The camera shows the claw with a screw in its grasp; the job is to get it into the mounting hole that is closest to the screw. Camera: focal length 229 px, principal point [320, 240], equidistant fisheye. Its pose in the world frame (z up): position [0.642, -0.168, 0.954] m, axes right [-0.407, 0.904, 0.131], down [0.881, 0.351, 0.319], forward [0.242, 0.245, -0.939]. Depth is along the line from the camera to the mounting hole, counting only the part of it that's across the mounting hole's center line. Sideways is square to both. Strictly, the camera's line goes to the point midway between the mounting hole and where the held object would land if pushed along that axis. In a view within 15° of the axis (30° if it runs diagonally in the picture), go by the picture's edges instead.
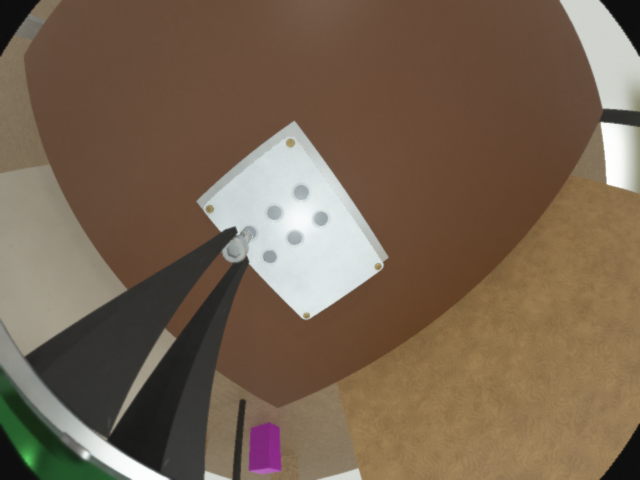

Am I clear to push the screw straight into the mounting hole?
Not yet. Tilt the screw's rear end 3° to the right and 3° further from the camera, pivoting on its tip. Move the screw 0.001 m to the right and 0.001 m further from the camera. Then push it straight in.

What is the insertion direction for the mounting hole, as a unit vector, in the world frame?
[0.00, 0.00, -1.00]

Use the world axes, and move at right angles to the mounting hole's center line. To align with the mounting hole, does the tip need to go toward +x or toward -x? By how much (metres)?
0.001 m +x

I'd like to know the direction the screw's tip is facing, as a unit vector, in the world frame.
[0.06, 0.05, -1.00]
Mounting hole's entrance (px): [248, 233]
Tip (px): [246, 235]
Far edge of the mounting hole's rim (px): [245, 239]
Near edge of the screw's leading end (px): [249, 230]
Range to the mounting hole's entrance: 18.0 cm
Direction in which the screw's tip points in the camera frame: [-0.11, -0.24, 0.96]
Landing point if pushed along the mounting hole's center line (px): [248, 232]
